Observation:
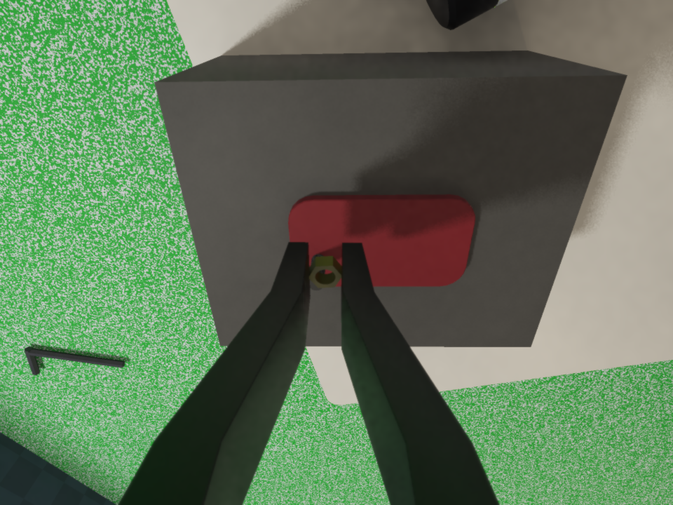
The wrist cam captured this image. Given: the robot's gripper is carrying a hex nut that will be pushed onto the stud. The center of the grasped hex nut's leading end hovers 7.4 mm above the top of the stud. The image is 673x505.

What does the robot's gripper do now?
Swing the hex nut's tail end 2° left and 7° towards the camera, pivoting on its leading end. Move the hex nut 2.7 mm left and 13.6 mm away from the camera. Then guide it straight on.

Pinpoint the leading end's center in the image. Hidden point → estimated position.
(325, 266)

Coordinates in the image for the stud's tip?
(316, 284)

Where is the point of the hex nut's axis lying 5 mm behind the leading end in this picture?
(325, 277)

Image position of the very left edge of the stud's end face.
(308, 283)

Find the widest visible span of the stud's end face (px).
16 px

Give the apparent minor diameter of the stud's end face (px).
12 px

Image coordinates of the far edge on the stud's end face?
(315, 290)

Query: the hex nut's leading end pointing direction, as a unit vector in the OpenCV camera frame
[0.00, -0.64, 0.77]

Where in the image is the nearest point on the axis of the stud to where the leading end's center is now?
(314, 297)

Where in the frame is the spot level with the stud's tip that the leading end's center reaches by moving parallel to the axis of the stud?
(326, 254)

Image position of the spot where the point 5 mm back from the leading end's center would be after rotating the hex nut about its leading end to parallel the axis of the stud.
(324, 275)

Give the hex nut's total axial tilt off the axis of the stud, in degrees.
8°
